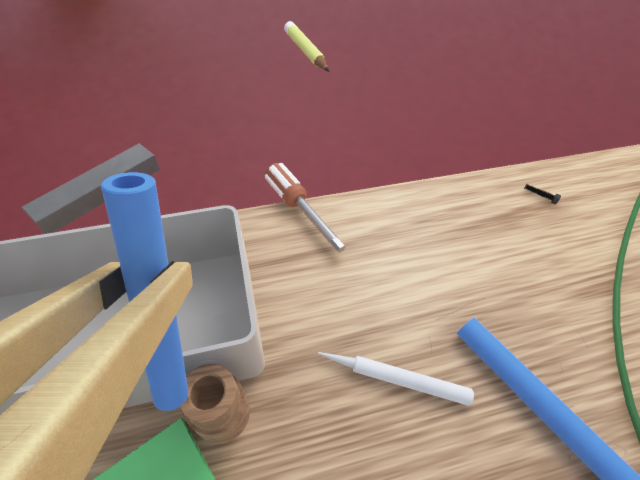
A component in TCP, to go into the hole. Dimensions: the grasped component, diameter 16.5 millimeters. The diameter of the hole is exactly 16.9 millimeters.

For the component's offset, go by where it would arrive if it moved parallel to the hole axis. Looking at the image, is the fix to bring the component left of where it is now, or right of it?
The fix is to bring it right.

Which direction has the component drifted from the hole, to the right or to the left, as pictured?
It has drifted to the left.

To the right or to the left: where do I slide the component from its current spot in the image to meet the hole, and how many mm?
To the right, 16 mm

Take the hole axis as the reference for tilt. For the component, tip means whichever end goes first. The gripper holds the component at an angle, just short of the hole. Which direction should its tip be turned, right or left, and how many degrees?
Right, 3 degrees

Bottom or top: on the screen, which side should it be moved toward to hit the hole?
top

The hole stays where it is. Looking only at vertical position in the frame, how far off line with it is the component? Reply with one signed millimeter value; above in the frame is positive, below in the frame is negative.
-3 mm

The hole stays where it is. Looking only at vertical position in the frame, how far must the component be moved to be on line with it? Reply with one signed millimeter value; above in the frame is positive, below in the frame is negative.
+3 mm

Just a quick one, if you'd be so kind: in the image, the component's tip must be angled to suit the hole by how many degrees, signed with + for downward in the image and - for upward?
-20°

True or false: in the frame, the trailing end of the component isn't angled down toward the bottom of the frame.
True

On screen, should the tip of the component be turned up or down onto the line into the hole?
up
